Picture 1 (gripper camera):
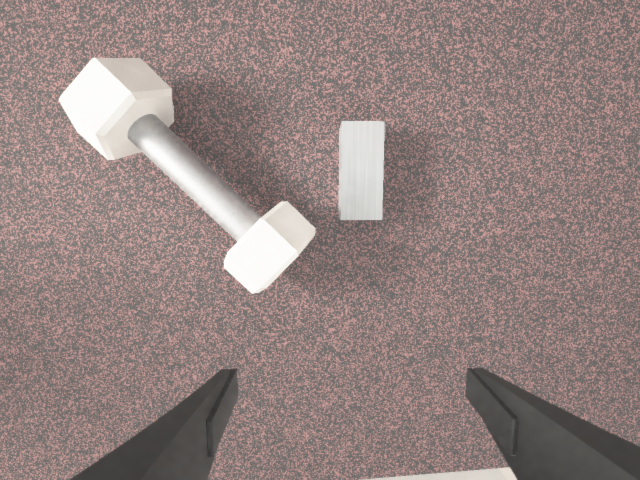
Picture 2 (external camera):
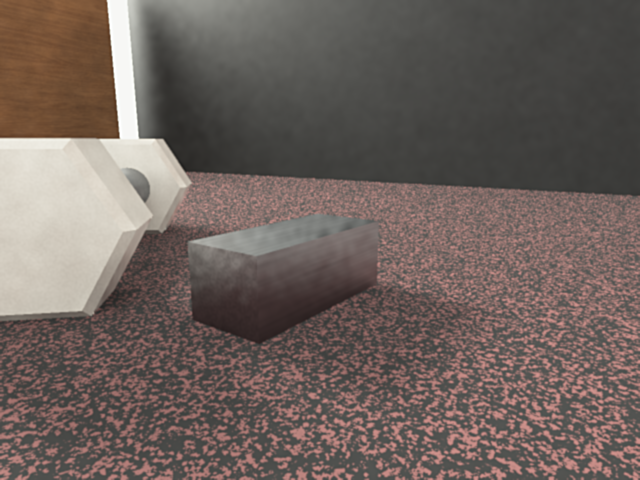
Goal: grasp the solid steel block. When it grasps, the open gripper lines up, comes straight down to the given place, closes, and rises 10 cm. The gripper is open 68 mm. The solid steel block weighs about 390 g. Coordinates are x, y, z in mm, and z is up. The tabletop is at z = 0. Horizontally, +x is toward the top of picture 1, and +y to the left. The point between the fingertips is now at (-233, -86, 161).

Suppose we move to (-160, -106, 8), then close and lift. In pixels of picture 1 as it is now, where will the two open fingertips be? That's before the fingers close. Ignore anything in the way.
(312, 175) and (403, 175)

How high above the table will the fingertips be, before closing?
8 mm

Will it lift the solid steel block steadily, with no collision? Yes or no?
Yes

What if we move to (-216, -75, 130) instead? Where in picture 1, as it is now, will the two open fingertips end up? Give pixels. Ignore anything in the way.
(227, 294) and (402, 294)

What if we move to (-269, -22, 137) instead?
(90, 436) and (267, 435)

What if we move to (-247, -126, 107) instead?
(351, 344) and (494, 344)

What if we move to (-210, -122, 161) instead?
(359, 307) and (592, 307)
